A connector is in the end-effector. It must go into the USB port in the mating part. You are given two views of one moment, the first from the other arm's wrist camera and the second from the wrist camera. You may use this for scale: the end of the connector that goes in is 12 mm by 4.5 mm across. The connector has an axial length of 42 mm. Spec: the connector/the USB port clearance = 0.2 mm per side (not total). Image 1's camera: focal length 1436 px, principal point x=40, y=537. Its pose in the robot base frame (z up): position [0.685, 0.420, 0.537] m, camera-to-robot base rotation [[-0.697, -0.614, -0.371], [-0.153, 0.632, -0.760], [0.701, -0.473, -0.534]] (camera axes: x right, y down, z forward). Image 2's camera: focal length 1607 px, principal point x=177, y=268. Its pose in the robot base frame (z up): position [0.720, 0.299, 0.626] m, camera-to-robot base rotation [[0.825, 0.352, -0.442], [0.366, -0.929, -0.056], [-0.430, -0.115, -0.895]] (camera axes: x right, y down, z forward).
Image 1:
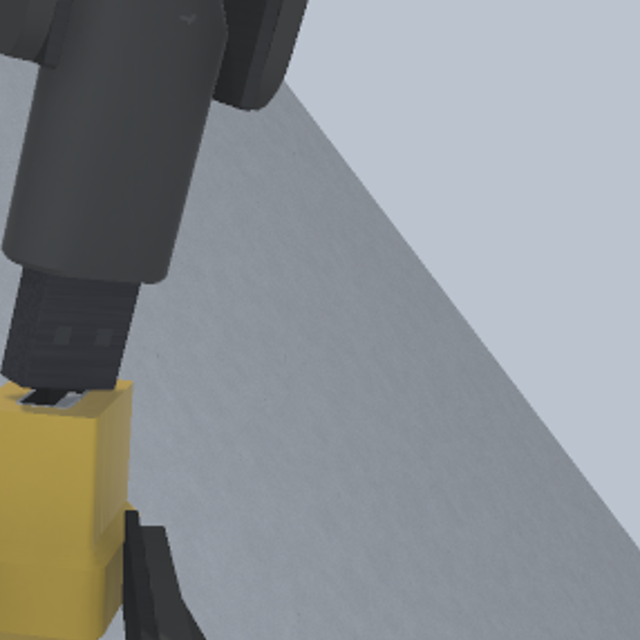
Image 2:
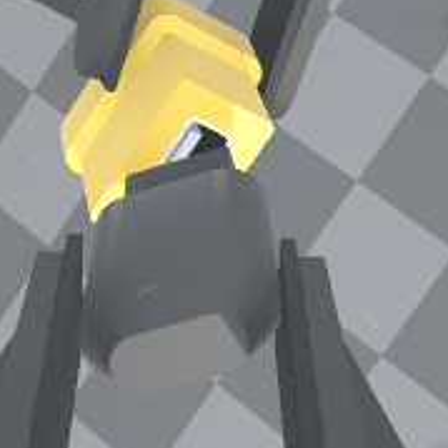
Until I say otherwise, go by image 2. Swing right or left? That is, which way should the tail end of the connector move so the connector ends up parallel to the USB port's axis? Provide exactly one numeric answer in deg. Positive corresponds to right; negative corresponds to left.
7
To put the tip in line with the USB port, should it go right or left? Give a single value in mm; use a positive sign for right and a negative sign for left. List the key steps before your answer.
Tip at x=182, y=177, USB port at x=181, y=173
Gap along the axis ≈ 1.1 mm
Pushed straight in, it lands at x=181, y=173
Its miss has a component of 0.0 px left
Scale that way ≈ 8.96 px/mm
Offset = 0.0 / 8.96 = 0.0 mm
=> 0.0
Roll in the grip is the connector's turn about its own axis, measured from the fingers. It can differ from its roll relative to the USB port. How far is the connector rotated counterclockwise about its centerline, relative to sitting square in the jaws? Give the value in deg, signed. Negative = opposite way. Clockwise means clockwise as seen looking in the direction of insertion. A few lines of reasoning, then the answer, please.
Across its tip, its midline runs from x=131, y=192 to x=234, y=162
Square in the fingers, that would run from x=128, y=176 to x=236, y=178
So it's rolled about 19° counterclockwise
=> 19
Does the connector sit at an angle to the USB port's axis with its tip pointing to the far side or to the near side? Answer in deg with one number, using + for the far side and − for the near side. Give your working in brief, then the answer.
If it were straight, the connector would be seen about 30° from end-on
It's seen about 22° from end-on
Its tail end leans 30 - 22 = 8° to the near side, so its tip points to the far side
=> 8
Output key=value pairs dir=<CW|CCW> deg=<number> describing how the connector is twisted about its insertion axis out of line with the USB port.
dir=CW deg=40
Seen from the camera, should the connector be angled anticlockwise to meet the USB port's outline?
Yes
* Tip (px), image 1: x=57, y=383
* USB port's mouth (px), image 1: x=57, y=393
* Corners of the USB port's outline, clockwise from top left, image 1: x=18, y=403, x=47, y=380, x=93, y=384, x=67, y=407
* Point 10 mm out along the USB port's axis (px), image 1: x=60, y=295
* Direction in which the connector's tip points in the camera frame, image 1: [-0.22, 0.91, 0.35]
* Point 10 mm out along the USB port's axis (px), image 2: x=195, y=217
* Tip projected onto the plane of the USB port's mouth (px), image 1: x=57, y=393
